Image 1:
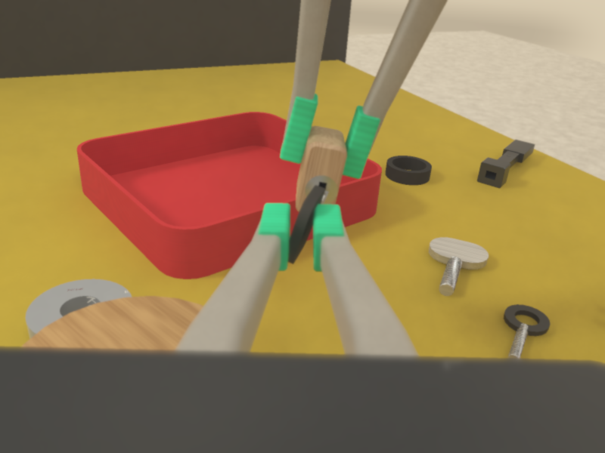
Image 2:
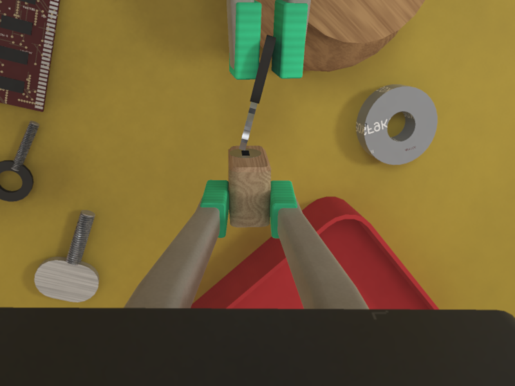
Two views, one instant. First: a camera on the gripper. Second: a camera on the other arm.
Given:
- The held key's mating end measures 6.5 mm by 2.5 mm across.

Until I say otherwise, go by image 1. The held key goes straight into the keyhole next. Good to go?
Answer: No. Swing the held key's rear end 13° to the right and 4° further from the camera, pivoting on its leading end. Twist it 7° anticlockwise, as seen from its rear end. Move the held key 1.2 mm to the left. Then guide it straight in.
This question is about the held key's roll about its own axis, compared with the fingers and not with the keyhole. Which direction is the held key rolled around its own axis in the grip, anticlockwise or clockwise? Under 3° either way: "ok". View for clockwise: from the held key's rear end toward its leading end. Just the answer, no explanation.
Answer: Clockwise
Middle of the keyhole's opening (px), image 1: [321, 190]
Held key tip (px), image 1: [324, 192]
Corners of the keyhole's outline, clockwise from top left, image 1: [319, 181], [327, 182], [323, 199], [315, 198]
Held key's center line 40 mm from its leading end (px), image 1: [298, 234]
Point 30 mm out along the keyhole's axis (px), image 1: [323, 224]
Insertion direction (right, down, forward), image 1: [0.01, -0.43, 0.90]
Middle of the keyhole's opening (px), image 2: [245, 153]
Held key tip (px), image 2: [242, 149]
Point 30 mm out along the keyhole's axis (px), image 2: [245, 74]
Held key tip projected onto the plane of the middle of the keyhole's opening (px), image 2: [242, 153]
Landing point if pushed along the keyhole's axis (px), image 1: [324, 191]
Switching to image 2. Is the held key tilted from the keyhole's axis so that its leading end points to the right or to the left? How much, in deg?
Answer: Left, 14°
